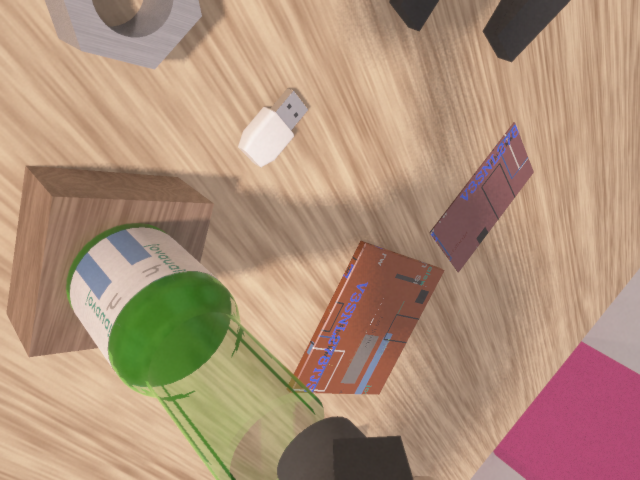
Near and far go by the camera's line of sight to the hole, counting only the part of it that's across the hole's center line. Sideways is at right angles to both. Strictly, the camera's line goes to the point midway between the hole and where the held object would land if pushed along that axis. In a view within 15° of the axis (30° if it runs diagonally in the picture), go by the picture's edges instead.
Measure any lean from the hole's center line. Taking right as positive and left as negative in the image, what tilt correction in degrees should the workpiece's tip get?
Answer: -7°
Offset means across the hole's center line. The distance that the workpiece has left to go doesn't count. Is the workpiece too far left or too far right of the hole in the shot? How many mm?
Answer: Right, 5.9 mm
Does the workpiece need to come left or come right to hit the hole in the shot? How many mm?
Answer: Left, 5.9 mm
